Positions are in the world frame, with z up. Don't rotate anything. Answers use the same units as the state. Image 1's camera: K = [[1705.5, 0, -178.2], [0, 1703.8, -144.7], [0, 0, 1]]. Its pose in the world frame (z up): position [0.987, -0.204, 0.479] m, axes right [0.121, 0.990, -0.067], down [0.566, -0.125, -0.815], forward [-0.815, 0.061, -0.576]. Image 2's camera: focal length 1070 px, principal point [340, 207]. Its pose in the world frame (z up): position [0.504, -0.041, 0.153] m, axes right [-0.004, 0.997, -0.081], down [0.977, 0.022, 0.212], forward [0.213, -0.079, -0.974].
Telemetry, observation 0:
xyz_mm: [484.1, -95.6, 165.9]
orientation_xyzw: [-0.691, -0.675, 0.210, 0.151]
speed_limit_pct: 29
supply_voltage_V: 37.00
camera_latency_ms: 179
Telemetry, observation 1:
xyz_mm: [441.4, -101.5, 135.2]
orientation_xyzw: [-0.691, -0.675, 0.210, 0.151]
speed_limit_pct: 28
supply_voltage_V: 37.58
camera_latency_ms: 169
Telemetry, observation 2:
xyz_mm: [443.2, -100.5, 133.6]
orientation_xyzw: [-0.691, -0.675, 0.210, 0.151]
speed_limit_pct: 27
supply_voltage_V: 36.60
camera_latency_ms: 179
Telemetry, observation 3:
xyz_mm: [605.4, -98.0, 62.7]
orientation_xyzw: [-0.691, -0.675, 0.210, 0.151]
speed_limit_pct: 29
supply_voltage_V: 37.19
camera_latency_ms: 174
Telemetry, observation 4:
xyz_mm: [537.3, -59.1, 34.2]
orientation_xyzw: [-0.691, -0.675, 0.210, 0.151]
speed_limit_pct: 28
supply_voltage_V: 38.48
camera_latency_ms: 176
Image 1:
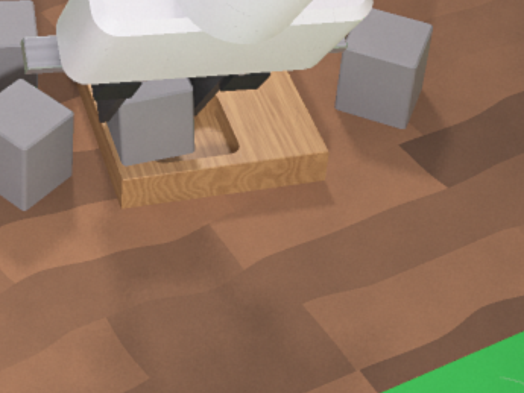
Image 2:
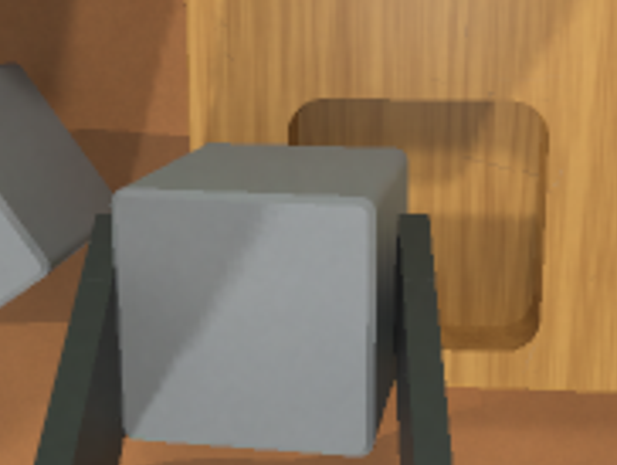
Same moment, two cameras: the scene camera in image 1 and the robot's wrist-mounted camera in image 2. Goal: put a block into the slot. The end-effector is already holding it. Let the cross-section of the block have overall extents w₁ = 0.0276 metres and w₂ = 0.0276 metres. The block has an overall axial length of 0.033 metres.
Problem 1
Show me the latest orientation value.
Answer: [-0.691, -0.675, 0.210, 0.151]
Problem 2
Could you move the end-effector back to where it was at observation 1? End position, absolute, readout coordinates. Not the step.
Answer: [441.4, -101.5, 135.2]
